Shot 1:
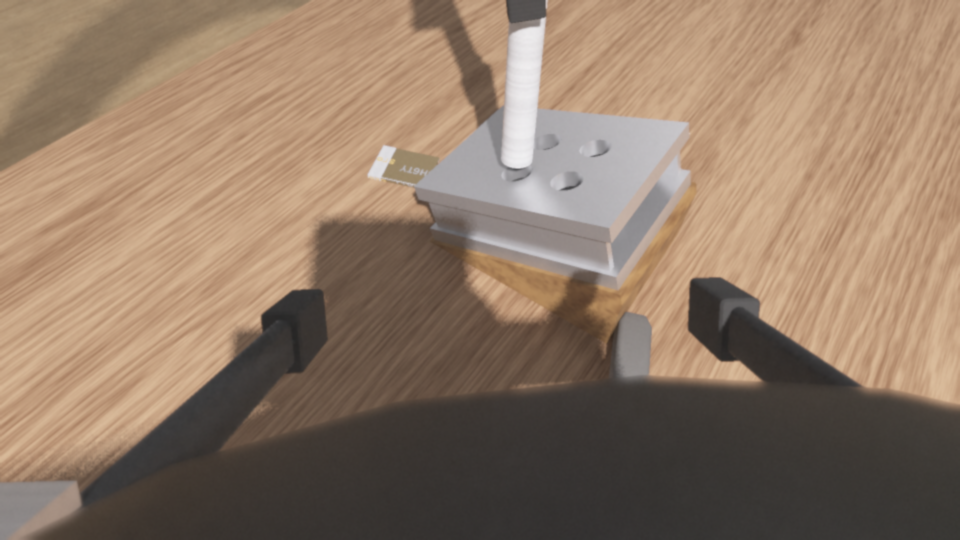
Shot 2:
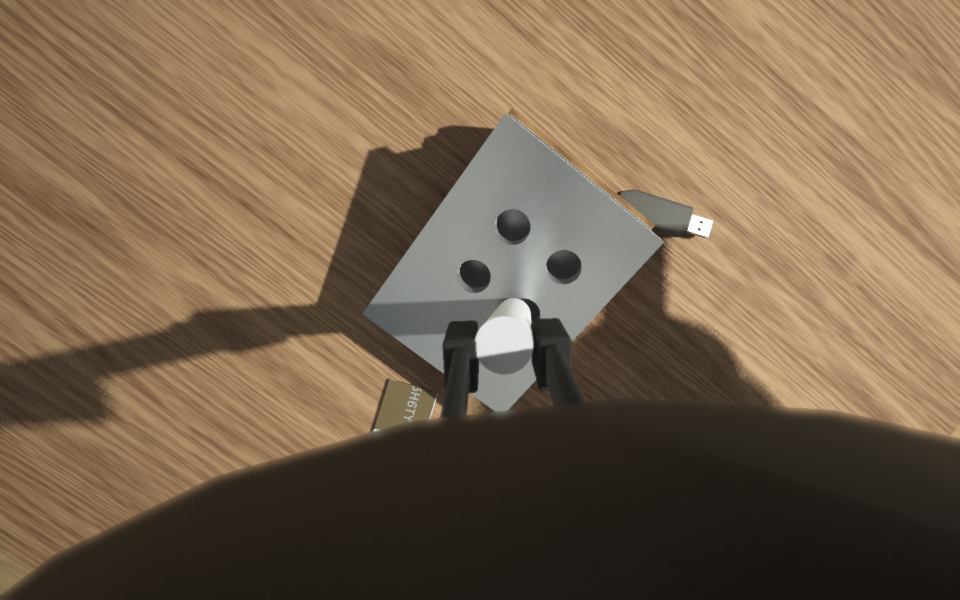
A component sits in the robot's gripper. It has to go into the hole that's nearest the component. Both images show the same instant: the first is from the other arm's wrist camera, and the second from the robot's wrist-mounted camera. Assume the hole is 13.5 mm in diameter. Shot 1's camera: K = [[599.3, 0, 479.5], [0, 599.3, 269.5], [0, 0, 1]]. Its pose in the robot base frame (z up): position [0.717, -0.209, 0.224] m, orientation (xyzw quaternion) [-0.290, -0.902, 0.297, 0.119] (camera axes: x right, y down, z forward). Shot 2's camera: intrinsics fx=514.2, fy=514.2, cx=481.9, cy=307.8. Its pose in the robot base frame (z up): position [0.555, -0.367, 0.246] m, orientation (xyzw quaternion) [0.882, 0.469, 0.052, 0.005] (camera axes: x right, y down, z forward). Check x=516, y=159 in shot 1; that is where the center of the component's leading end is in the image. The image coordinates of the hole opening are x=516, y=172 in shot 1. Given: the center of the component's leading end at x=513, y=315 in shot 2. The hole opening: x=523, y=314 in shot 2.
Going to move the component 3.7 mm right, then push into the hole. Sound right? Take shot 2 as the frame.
Not yet. Swing the component's back end 15.8° farther from the camera, pivoting on its leading end. Then make that move, and push it straight in.
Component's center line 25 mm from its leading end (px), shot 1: x=520, y=105
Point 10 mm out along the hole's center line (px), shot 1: x=511, y=152
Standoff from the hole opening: 4.2 mm
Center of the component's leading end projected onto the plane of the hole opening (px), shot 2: x=514, y=311
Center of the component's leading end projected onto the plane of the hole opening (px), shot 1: x=518, y=167
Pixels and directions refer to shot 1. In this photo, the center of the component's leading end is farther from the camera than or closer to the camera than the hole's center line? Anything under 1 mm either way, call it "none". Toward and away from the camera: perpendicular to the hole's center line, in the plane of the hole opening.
Farther
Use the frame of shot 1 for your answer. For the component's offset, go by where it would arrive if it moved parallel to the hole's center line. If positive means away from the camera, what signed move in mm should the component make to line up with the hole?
-3.5 mm
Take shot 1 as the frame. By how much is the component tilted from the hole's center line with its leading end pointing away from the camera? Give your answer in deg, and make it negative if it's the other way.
3.2
